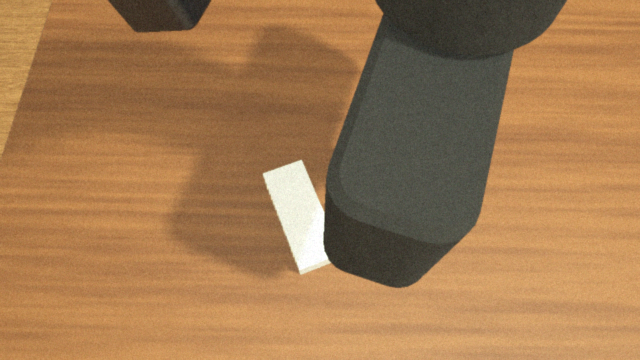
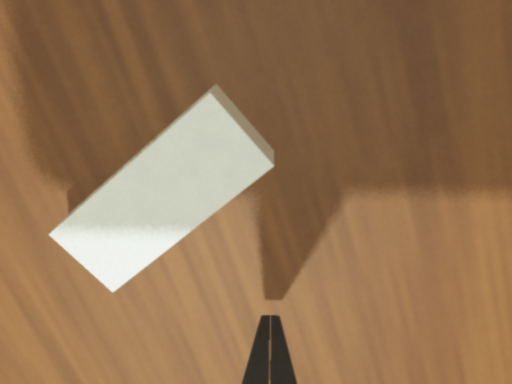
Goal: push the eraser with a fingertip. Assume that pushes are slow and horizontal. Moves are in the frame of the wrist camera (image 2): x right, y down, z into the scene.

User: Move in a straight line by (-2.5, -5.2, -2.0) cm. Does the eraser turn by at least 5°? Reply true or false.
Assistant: true

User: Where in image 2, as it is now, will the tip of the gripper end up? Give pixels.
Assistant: (170, 129)

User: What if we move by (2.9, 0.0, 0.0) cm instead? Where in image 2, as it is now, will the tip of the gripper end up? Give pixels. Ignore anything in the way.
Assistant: (371, 320)

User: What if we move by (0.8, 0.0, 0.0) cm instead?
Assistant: (298, 320)
